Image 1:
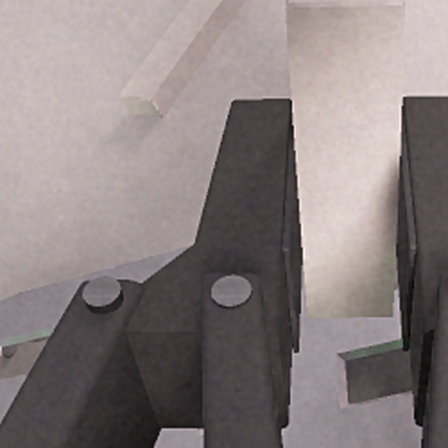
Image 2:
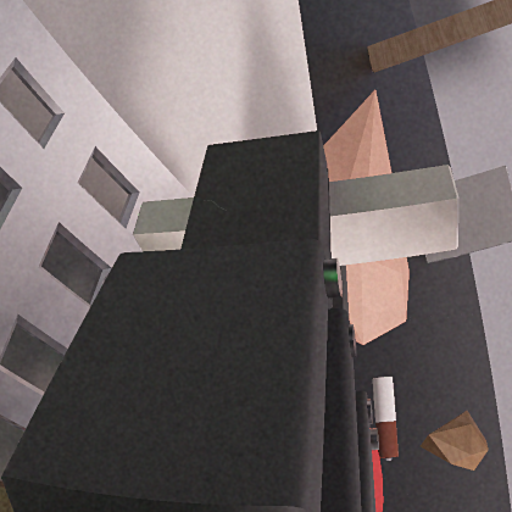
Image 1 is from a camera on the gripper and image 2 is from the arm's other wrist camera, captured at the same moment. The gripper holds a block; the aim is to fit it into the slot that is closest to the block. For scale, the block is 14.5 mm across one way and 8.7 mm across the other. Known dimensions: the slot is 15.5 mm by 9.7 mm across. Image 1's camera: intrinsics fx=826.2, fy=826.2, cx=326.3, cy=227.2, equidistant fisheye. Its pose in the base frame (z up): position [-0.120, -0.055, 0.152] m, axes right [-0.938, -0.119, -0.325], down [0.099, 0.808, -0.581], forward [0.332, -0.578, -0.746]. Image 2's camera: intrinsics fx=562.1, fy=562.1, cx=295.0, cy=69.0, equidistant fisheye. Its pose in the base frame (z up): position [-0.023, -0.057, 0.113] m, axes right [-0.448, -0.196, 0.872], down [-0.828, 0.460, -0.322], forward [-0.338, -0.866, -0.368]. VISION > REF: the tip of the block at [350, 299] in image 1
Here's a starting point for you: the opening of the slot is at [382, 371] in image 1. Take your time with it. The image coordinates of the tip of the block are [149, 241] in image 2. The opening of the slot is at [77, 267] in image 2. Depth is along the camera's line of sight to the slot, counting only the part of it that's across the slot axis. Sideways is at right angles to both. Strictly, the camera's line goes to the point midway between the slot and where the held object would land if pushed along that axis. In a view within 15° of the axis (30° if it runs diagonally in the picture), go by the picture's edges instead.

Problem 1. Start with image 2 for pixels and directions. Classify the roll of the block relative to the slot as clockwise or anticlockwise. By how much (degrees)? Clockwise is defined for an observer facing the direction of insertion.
Clockwise, 3°

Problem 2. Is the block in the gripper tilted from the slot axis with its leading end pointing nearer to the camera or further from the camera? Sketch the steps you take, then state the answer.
If it were straight, the block would be seen about 49° from end-on
It's seen about 66° from end-on
Its tail end leans 66 - 49 = 17° further from the camera, so its leading end points nearer to the camera
=> Nearer

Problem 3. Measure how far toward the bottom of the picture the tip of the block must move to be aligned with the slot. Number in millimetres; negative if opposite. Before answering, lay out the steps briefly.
Leading end at [149, 241], slot at [77, 267]
Gap along the axis ≈ 20.5 mm
Pushed straight in, it lands at [83, 254]
Its miss has a component of 11.8 px toward the top of the picture
Scale that way ≈ 4.47 px/mm
Offset = 11.8 / 4.47 = 2.6 mm
=> 2.6

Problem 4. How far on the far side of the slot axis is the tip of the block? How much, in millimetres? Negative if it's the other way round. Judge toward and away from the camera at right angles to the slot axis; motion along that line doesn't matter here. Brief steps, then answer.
Image 2: leading end at [149, 241], slot at [77, 267]
Image 1: leading end at [350, 299], slot at [382, 371]
Let g be the gap along the axis, d the offset away from image 2's camera, and s the offset downward in image 2
s ≈ -2.7 mm
In image 2 it looks 15.6 mm out along the axis: 0.66 g + 0.75 d + 0.01 s = 15.6
In image 1 it looks 1.6 mm across the axis (right is positive): 0.94 d + 0.35 s = 1.6
Solving: g = 20.6 mm, d = 2.7 mm
=> 2.7

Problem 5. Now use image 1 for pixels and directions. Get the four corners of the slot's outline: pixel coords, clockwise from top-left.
[342, 358], [419, 340], [425, 384], [346, 401]

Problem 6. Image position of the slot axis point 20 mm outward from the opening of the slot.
[351, 319]

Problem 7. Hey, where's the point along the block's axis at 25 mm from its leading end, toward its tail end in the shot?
[348, 193]

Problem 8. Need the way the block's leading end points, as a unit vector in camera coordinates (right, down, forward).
[0.03, 0.71, 0.71]

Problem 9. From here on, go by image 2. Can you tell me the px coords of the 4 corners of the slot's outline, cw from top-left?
[60, 229], [106, 269], [93, 304], [44, 265]

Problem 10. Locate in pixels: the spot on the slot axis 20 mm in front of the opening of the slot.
[141, 256]

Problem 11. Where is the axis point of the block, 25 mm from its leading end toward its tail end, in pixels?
[269, 231]

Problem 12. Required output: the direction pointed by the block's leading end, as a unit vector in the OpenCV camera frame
[-0.98, 0.15, 0.12]

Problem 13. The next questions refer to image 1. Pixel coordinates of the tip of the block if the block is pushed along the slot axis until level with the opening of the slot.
[382, 353]
